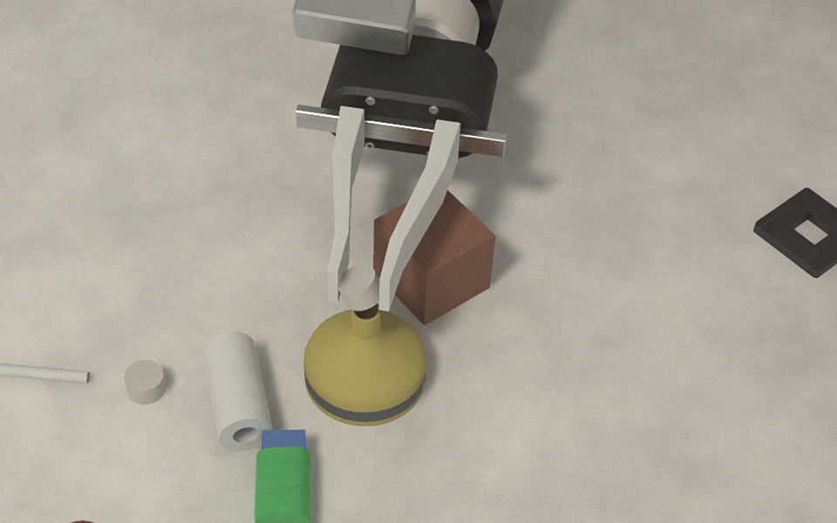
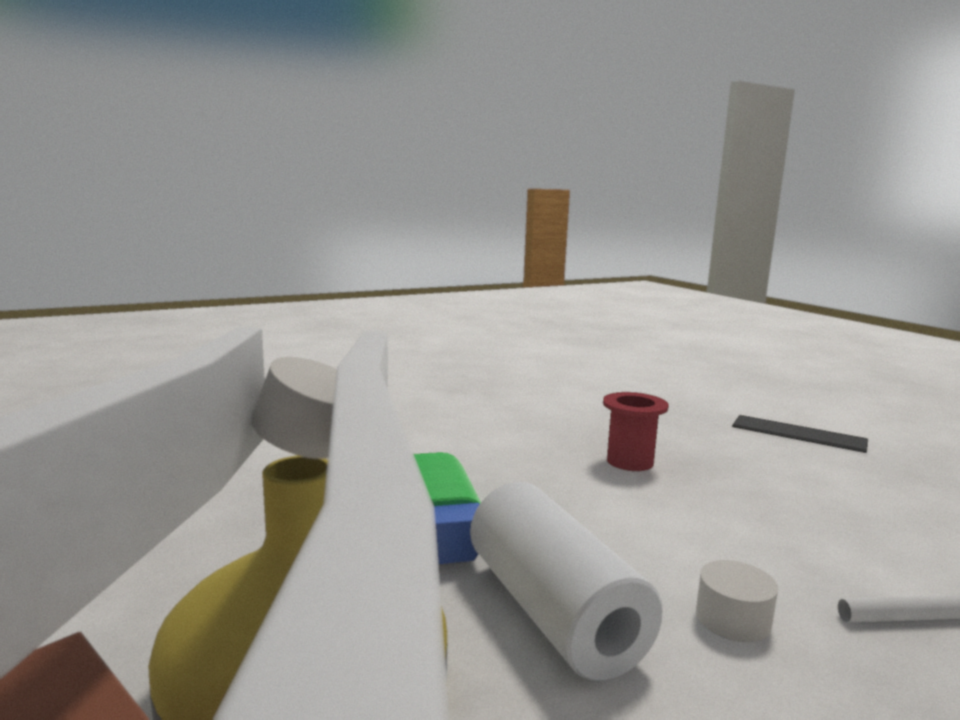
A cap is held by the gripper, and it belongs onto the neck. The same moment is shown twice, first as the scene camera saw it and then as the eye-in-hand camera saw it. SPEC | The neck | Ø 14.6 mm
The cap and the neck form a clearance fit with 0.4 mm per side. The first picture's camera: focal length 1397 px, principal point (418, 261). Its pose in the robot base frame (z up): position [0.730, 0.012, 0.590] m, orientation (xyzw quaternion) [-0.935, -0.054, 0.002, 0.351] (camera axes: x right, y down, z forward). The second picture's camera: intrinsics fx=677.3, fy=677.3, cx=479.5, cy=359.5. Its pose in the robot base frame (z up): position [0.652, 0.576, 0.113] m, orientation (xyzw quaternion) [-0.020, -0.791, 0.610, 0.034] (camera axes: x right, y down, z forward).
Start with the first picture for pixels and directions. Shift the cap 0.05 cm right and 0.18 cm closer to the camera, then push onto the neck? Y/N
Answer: No. Swing the cap's top 21° right and 6° closer to the camera, pivoting on its bottom. Then make that move, and guide it straight on.
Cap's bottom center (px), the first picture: (364, 296)
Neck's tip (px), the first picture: (365, 309)
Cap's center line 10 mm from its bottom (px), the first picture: (357, 282)
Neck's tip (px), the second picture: (298, 468)
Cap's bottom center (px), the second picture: (299, 432)
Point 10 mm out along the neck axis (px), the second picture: (296, 422)
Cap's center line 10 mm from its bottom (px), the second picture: (315, 389)
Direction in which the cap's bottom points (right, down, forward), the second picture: [-0.40, 0.88, 0.25]
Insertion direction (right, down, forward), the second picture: [-0.03, 0.97, 0.25]
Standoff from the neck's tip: 0.85 cm
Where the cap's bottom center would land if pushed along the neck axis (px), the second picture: (300, 471)
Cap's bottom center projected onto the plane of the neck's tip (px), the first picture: (364, 307)
